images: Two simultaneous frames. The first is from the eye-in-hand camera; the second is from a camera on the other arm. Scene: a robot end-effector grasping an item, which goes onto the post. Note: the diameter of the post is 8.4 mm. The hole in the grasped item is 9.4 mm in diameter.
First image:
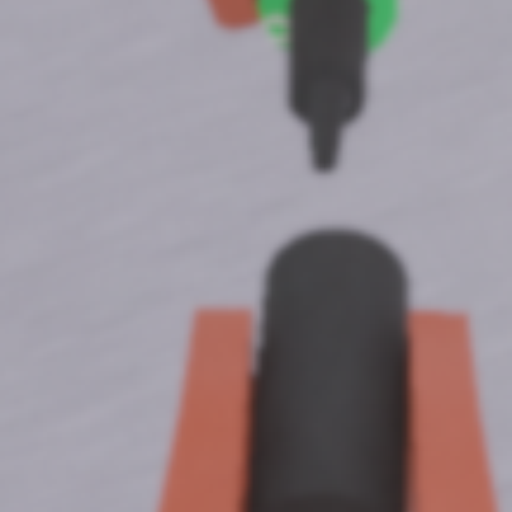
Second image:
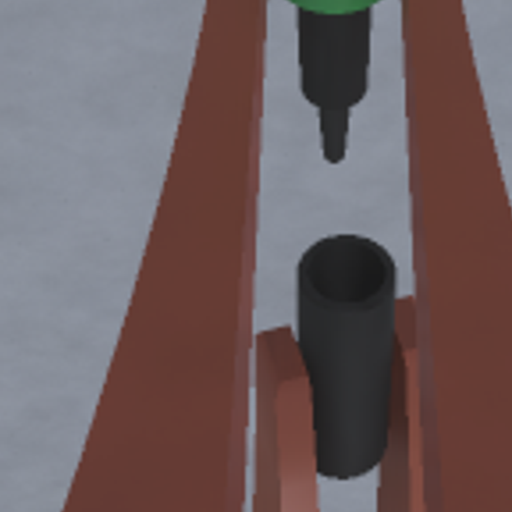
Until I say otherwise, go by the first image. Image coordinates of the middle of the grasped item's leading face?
[336, 284]
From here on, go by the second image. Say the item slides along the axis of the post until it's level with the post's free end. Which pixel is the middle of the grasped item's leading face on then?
[347, 158]
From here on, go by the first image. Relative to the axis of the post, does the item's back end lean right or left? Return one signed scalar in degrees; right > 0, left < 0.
-1.0
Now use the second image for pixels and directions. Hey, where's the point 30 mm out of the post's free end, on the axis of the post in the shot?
[334, 322]
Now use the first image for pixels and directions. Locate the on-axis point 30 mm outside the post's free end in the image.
[318, 368]
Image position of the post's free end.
[324, 162]
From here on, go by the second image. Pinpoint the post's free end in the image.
[334, 155]
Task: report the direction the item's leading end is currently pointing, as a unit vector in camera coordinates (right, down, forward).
[0.02, -0.81, -0.58]
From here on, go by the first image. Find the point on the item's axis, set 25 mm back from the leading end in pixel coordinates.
[326, 482]
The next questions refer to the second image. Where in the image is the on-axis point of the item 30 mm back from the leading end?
[342, 423]
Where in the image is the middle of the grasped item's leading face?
[346, 271]
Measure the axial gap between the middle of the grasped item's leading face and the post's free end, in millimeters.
19.8 mm
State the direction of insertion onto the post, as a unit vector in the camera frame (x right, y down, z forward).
[0.00, -0.81, -0.59]
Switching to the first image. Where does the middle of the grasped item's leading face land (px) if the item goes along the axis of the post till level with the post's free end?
[339, 154]
